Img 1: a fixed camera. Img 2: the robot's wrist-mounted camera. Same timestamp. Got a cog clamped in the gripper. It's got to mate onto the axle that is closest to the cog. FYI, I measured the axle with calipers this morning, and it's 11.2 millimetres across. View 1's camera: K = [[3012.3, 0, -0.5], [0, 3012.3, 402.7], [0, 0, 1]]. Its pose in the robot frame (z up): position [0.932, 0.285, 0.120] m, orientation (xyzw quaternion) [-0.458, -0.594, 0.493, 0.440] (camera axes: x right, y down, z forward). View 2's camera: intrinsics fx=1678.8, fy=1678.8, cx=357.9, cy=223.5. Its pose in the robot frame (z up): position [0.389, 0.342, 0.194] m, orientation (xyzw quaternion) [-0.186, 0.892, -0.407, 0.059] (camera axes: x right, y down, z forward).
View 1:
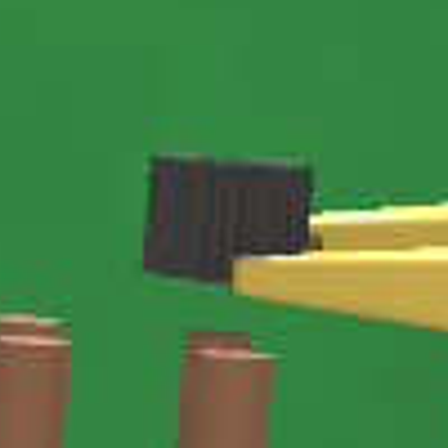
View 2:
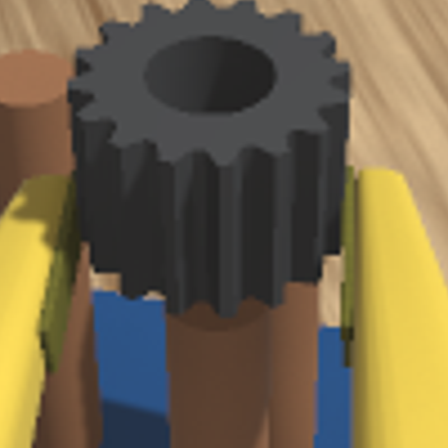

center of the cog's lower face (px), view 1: [222, 276]
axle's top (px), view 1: [218, 333]
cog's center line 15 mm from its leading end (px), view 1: [230, 184]
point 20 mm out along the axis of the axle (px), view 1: [228, 210]
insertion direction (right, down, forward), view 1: [-0.07, 0.99, 0.13]
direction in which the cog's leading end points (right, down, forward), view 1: [-0.07, 0.99, 0.13]
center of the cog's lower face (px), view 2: [213, 225]
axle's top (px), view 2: [217, 293]
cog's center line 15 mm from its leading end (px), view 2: [211, 107]
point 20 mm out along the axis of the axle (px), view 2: [215, 143]
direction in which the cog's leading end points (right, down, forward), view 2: [-0.04, 0.75, 0.66]
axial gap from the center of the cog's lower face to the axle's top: 9 mm
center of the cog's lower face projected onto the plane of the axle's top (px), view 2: [214, 292]
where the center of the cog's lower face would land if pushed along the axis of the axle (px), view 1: [218, 333]
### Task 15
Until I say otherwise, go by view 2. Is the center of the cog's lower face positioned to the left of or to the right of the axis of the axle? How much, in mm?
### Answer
0 mm
